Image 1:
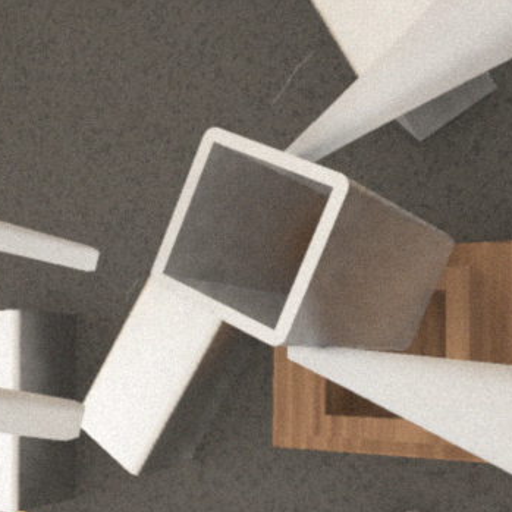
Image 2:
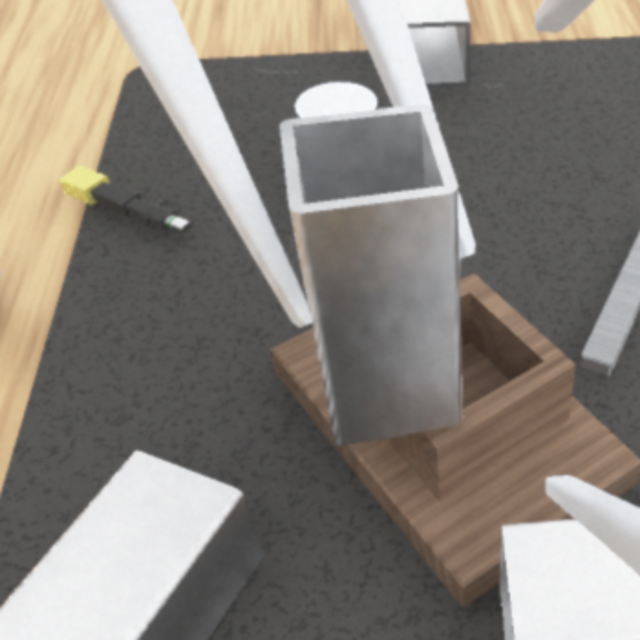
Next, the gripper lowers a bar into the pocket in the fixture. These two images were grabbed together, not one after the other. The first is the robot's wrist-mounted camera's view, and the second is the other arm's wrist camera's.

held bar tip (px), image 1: (377, 273)
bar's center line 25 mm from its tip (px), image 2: (383, 313)
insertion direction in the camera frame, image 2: [-0.02, 0.71, 0.71]
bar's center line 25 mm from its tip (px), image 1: (338, 261)
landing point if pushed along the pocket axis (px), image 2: (391, 391)
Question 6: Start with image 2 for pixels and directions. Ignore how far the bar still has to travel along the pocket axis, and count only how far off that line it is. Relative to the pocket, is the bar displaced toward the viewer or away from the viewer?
Toward the viewer
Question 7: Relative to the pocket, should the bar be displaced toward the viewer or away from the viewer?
Away from the viewer
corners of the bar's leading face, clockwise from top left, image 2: (322, 351), (440, 332), (464, 423), (335, 447)
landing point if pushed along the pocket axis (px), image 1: (380, 274)
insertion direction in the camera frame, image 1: [0.48, 0.07, 0.88]
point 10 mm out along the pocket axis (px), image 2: (456, 325)
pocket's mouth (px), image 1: (383, 354)
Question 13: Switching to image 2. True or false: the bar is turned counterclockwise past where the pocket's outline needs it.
False
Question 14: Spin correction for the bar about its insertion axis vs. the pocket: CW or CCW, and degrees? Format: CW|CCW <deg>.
CCW 25
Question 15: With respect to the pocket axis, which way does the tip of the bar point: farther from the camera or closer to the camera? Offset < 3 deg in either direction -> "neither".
neither
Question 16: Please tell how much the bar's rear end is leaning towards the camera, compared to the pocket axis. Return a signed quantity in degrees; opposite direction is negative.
0
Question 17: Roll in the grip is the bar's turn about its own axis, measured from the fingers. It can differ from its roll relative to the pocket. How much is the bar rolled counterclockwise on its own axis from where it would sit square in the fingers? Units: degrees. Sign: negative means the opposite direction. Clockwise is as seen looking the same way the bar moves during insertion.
-25
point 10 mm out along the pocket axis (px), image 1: (369, 354)
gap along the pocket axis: 1.9 mm
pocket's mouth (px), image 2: (457, 352)
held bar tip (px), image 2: (391, 386)
